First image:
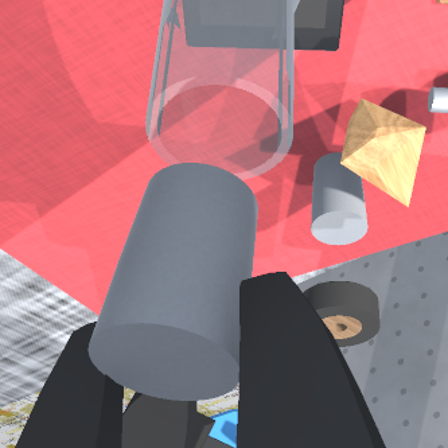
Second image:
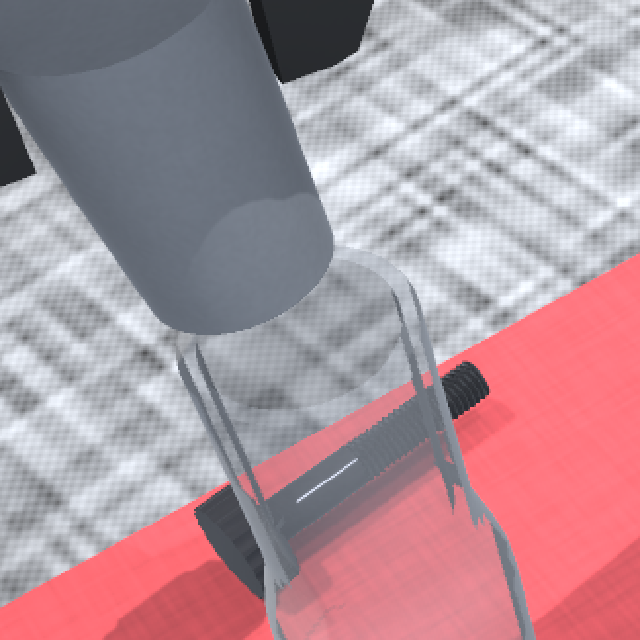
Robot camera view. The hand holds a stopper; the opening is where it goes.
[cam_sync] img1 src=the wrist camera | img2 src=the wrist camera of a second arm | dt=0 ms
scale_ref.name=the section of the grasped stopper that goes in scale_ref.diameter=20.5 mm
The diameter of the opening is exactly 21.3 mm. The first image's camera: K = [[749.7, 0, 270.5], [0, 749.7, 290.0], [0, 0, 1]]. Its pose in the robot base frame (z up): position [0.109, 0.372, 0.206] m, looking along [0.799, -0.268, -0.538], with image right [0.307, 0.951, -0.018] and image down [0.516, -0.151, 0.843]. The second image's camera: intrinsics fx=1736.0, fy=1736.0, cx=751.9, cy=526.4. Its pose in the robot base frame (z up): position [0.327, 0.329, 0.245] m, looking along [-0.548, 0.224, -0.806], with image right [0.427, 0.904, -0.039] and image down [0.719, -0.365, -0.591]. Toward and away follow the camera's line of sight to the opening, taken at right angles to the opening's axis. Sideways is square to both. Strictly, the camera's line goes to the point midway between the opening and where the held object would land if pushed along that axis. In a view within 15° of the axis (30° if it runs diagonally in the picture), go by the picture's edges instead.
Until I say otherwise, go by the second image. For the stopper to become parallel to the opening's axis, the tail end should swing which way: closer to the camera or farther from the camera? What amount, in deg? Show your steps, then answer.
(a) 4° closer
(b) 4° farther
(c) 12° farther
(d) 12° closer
Leading end at (239, 264)
20 mm back along its center line: (152, 96)
If it were straight, that would be at (175, 99)
The difference has a component of 10.1 px farther from the camera
At about 7.27 px/mm, that's 10.1 / 7.27 = 1.4 mm
Its tail end leans asin(1.4 / 20) = 4° that way, so its leading end points closer to the camera
Answer: a

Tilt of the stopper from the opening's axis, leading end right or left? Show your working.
Leading end at (239, 264)
20 mm back along its center line: (152, 96)
If it were straight, that would be at (175, 99)
The difference has a component of 20.4 px left
At about 11.88 px/mm, that's 20.4 / 11.88 = 1.7 mm
Its tail end leans asin(1.7 / 20) = 5° that way, so its leading end points right
Answer: Right

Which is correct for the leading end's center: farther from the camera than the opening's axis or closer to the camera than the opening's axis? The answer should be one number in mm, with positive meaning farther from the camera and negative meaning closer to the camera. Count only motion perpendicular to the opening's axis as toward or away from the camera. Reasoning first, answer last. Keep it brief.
The second image: leading end at (239, 264), opening at (299, 331)
The first image: leading end at (202, 203), opening at (219, 132)
Let g be the gap along the axis, d the offset away from the second image's camera, and s the offset to the right in the second image
s ≈ -3.1 mm
In the second image it looks 7.7 mm out along the axis: 0.71 g + 0.7 d + 0.01 s = 7.7
In the first image it looks 11.6 mm out along the axis: 0.72 g - 0.64 d - 0.27 s = 11.6
Solving: g = 13.0 mm, d = -2.2 mm
Answer: -2.2

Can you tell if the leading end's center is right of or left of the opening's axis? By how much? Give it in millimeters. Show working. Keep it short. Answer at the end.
Leading end at (239, 264), opening at (299, 331)
Gap along the axis ≈ 13.0 mm
Pushed straight in, it lands at (274, 355)
Its miss has a component of 31.2 px left
Scale that way ≈ 10.0 px/mm
Offset = 31.2 / 10.0 = 3.1 mm
Answer: Left, 3.1 mm

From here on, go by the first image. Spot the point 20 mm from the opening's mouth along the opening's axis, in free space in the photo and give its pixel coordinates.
(212, 226)

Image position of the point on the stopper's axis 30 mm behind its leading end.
(165, 360)

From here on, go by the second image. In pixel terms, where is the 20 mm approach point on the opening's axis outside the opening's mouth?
(245, 185)

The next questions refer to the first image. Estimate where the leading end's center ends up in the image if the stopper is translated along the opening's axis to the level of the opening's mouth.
(207, 144)
